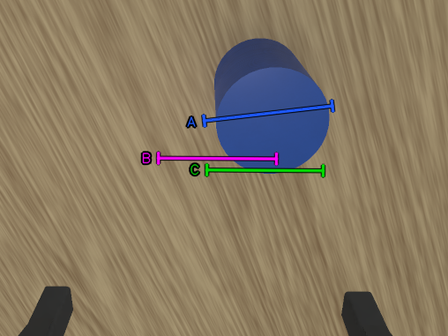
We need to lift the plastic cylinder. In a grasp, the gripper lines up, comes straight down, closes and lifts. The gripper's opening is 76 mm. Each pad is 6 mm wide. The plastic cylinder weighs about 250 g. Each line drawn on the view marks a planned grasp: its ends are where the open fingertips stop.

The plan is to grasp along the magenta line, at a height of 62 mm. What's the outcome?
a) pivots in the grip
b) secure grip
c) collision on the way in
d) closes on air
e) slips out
c
